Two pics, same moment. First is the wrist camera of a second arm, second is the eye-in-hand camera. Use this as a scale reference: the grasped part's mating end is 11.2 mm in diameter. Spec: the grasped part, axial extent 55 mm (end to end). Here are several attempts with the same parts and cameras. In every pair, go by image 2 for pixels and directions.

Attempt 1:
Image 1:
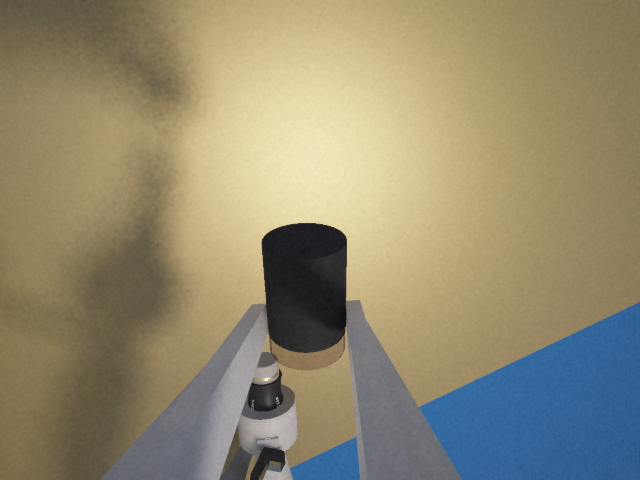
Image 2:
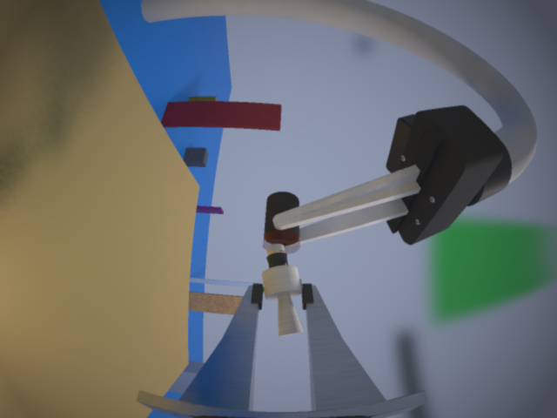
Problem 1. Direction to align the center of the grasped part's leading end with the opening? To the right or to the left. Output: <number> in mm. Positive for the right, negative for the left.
4.0

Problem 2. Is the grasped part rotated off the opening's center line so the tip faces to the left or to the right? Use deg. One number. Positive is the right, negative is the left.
-11

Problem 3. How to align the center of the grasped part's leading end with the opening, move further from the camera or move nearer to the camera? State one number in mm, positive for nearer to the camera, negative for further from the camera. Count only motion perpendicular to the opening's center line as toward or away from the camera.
-16.0

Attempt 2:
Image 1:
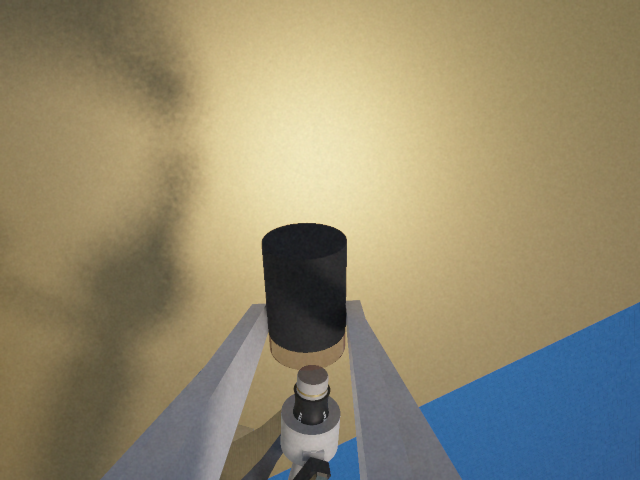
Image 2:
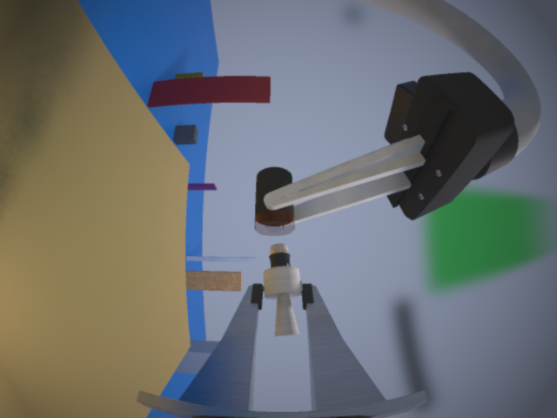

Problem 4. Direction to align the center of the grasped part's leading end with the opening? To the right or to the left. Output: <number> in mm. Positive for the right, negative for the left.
-2.4

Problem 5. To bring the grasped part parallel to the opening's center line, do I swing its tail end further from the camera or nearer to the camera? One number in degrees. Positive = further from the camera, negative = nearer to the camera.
4

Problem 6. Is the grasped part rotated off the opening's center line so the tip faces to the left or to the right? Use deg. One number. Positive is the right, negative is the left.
-4

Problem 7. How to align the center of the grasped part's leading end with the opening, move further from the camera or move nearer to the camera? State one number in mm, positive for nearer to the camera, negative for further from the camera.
1.3
